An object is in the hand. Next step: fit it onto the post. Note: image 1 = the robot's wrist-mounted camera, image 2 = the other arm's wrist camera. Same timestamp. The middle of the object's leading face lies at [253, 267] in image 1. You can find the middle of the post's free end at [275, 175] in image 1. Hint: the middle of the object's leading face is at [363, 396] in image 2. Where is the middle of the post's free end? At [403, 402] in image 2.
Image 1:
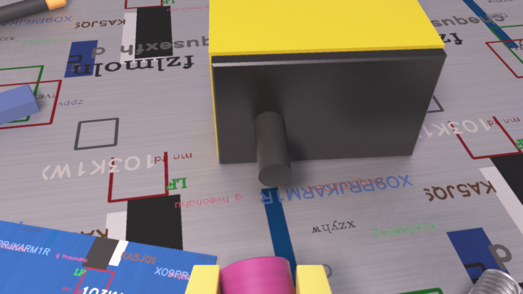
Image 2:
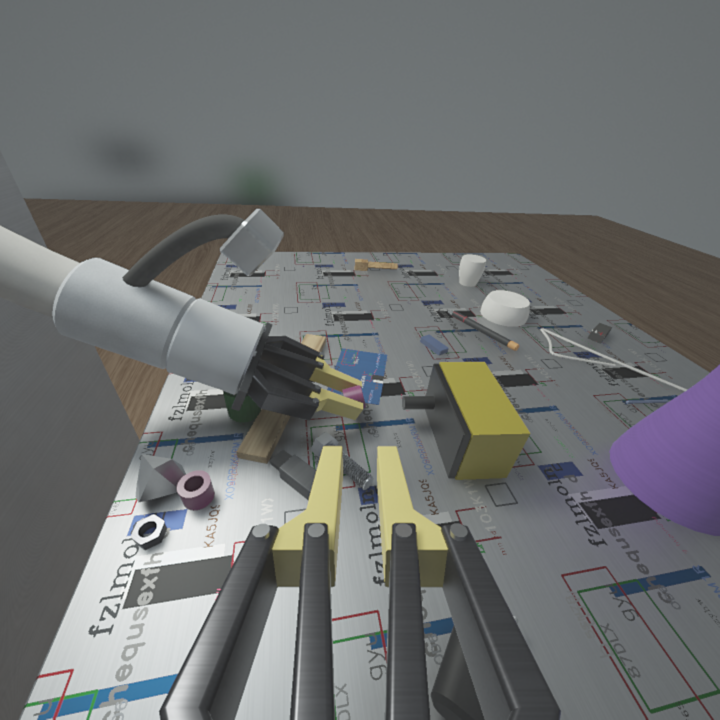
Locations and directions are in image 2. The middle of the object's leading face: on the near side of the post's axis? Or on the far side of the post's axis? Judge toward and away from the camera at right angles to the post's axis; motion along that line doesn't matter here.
Far side
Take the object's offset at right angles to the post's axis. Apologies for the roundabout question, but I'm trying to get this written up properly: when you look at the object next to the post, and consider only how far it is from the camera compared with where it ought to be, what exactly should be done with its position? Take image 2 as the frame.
Move it closer to the camera
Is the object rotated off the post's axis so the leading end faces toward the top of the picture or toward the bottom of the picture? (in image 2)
Up
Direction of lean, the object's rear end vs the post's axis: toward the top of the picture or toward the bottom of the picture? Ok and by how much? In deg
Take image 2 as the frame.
Down, 15 degrees
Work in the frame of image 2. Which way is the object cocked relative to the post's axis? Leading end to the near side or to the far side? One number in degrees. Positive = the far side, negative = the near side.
-6
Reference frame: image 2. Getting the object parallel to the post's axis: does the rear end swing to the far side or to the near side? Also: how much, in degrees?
Near side, 6 degrees
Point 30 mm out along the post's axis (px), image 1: [284, 251]
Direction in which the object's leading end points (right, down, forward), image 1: [-0.17, -0.85, 0.49]
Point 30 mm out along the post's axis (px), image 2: [369, 403]
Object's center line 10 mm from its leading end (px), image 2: [352, 399]
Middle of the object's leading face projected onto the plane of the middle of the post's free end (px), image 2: [401, 395]
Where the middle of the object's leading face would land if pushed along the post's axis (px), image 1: [247, 177]
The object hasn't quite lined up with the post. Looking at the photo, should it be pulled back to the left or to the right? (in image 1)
It should be pulled back to the right.
